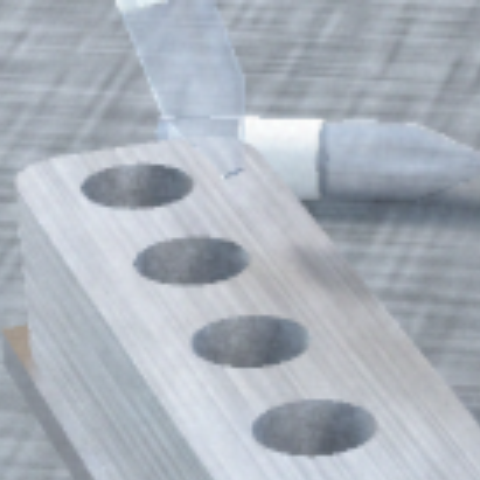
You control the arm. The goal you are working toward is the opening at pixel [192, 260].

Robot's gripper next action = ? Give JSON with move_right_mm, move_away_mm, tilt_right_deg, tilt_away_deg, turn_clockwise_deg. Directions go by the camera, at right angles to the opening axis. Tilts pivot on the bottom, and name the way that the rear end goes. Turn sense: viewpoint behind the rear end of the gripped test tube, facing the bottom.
{"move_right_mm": -5.1, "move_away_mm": -6.6, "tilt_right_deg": 18, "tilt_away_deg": -11, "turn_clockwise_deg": 0}

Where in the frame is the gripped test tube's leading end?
(233, 173)

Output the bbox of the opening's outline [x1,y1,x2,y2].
[134, 236, 250, 285]

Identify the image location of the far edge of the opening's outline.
(190, 236)

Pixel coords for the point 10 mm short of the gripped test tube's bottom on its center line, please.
(199, 87)

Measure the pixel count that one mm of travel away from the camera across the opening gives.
3.9

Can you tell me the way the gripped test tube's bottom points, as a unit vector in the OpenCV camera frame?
[0.32, 0.85, 0.42]

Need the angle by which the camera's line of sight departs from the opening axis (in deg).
66°

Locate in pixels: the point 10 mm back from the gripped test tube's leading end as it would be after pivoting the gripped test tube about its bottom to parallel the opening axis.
(227, 86)

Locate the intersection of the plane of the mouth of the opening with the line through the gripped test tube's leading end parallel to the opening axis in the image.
(237, 233)
